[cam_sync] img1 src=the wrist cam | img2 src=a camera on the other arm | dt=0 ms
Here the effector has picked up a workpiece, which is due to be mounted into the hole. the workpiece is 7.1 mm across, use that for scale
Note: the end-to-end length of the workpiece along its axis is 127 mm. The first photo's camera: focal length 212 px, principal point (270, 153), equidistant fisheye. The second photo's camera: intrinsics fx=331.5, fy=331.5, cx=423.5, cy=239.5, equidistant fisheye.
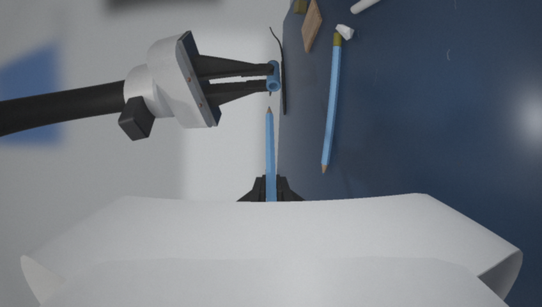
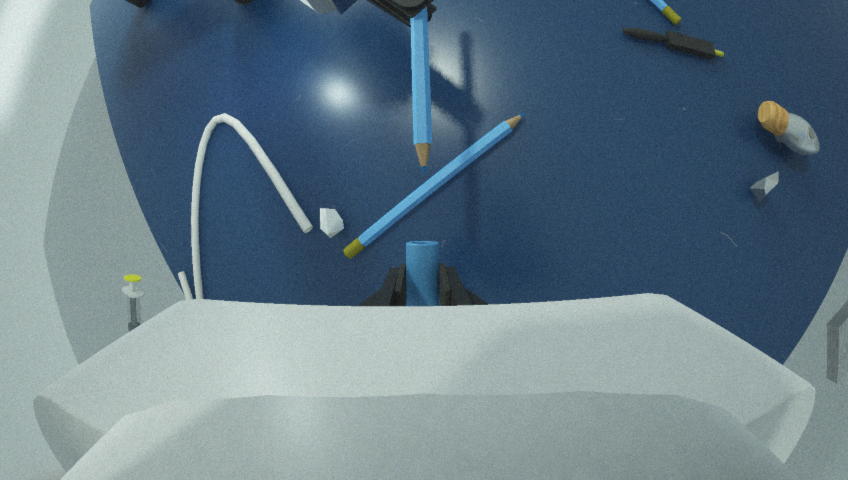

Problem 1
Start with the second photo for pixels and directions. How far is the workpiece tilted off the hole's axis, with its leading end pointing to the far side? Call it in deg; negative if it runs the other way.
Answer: -1.0
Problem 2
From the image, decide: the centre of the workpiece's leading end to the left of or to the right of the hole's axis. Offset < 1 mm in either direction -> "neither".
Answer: neither
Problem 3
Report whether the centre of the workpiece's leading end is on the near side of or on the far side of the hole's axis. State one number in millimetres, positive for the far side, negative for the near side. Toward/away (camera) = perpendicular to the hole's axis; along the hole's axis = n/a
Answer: -4
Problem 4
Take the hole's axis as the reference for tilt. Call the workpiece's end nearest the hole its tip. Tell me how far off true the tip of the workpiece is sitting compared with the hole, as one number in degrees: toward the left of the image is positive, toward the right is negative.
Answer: -1.7°
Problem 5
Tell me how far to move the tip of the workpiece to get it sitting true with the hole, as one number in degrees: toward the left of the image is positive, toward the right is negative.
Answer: 1.7°
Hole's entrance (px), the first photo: (273, 86)
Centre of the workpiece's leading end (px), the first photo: (269, 106)
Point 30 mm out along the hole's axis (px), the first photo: (274, 108)
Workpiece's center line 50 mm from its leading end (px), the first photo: (270, 155)
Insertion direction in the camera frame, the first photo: [-0.01, -0.82, 0.57]
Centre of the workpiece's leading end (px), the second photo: (423, 173)
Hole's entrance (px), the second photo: (422, 242)
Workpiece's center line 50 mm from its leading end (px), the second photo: (420, 53)
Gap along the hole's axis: 26 mm
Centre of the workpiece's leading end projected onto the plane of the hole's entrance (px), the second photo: (423, 243)
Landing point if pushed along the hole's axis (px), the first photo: (269, 87)
